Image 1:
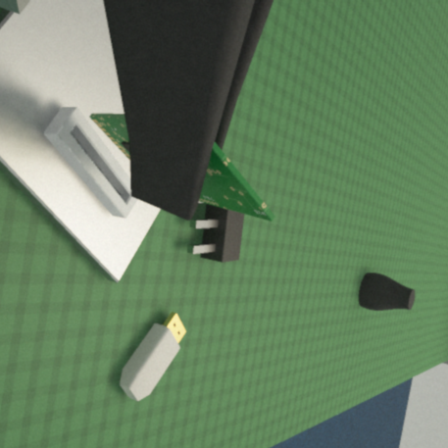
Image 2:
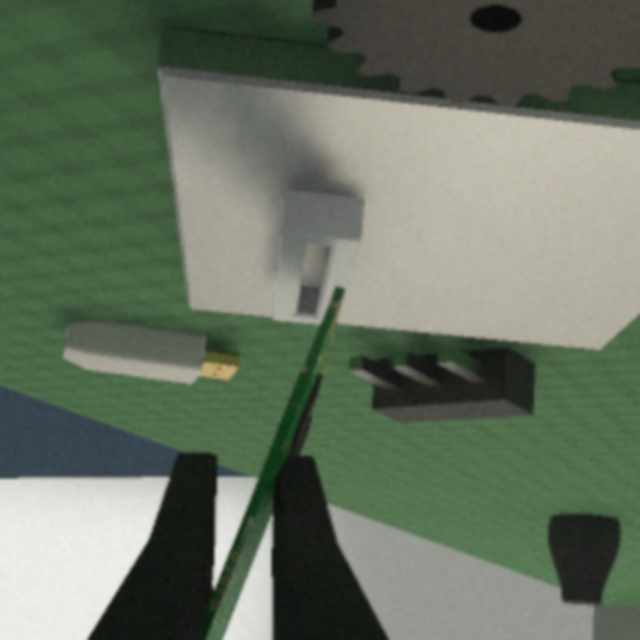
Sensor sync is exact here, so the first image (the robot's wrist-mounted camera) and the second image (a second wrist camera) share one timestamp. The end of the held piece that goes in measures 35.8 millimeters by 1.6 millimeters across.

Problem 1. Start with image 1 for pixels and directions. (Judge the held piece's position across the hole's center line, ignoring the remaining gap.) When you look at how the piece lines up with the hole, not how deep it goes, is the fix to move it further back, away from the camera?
Yes
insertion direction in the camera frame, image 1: [-0.74, -0.16, 0.66]
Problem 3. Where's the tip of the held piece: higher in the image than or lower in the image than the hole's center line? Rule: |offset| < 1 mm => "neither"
higher
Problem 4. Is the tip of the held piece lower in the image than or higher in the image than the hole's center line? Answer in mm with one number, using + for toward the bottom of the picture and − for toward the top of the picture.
-5.2
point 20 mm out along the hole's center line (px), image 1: (146, 170)
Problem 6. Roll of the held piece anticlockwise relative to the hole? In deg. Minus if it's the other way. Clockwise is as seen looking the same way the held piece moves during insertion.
0.0
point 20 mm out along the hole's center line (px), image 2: (302, 397)
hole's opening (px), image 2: (312, 284)
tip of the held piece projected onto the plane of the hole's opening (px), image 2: (332, 278)
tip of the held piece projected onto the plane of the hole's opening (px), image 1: (101, 151)
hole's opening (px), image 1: (103, 166)
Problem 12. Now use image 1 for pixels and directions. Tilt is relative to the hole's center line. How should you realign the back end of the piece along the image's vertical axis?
Tilt it up
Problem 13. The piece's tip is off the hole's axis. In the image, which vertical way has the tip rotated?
Up
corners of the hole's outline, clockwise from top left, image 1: (77, 124), (131, 195), (126, 203), (71, 133)
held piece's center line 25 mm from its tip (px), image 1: (161, 159)
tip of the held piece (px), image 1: (125, 153)
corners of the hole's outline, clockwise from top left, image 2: (307, 245), (331, 247), (316, 317), (295, 315)
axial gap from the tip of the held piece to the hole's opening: 11.8 mm
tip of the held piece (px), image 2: (326, 345)
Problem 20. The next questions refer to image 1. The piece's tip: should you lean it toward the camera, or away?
toward
